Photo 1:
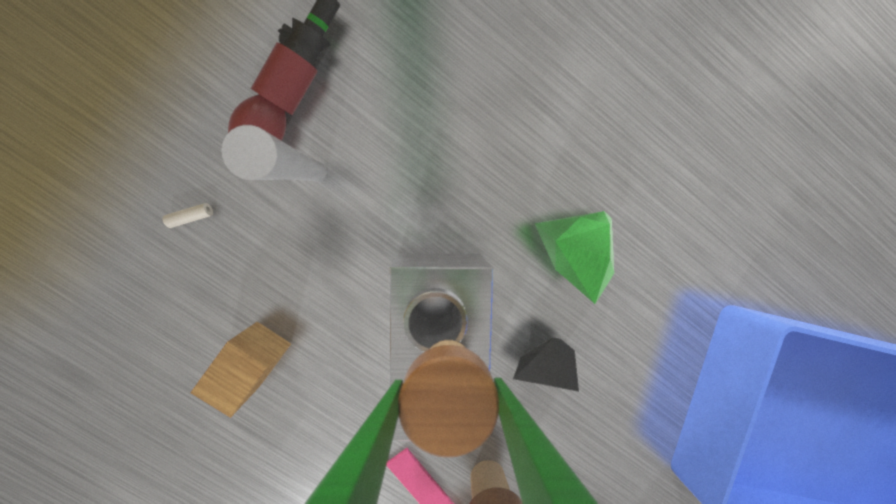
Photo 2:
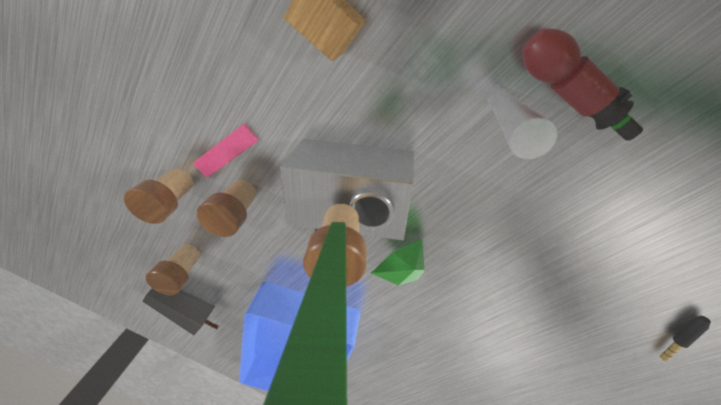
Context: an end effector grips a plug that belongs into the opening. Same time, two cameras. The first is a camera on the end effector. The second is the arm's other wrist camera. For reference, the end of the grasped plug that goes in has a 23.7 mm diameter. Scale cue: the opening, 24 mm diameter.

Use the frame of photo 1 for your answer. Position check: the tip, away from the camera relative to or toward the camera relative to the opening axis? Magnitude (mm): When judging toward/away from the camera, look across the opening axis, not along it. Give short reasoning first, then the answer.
Photo 1: tip at [448, 364], opening at [435, 323]
Photo 2: tip at [341, 217], opening at [370, 212]
Let g be the gap along the axis, d the offset away from photo 1's camera, and s the offset to the right in photo 1
s ≈ 4.3 mm
In photo 1 it looks 18.4 mm out along the axis: 0.31 g + 0.95 d - 0.04 s = 18.4
In photo 2 it looks 7.6 mm out along the axis: 0.6 g + 0.15 d + 0.79 s = 7.6
Solving: g = 2.3 mm, d = 18.8 mm
So: 18.8 mm away
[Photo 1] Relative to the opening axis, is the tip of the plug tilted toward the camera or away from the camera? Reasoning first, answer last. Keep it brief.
Tip at [448, 364]
30 mm back along its center line: [448, 390]
If it were straight, that would be at [451, 400]
The difference has a component of 9.4 px toward the camera
At about 2.59 px/mm, that's 9.4 / 2.59 = 3.6 mm
Its rear end leans asin(3.6 / 30) = 7° that way, so its tip points away from the camera
So: Away
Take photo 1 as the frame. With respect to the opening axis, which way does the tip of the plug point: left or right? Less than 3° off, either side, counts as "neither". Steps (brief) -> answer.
Tip at [448, 364]
30 mm back along its center line: [448, 390]
If it were straight, that would be at [451, 400]
The difference has a component of 2.7 px left
At about 2.75 px/mm, that's 2.7 / 2.75 = 1.0 mm
Its rear end leans asin(1.0 / 30) = 2° that way, so its tip points right
So: neither
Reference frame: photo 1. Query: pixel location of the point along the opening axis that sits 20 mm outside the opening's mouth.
[436, 339]
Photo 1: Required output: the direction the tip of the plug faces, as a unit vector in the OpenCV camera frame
[-0.02, 0.00, 1.00]
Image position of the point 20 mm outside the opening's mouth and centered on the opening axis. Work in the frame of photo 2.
[366, 232]
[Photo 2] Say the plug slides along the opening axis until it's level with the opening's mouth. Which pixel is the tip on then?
[342, 215]
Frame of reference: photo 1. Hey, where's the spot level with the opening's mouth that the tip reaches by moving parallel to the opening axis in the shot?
[448, 362]
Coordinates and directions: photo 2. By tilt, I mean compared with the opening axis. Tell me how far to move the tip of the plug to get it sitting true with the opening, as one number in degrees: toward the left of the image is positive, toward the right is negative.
-6°
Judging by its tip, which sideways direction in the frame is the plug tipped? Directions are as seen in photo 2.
Left
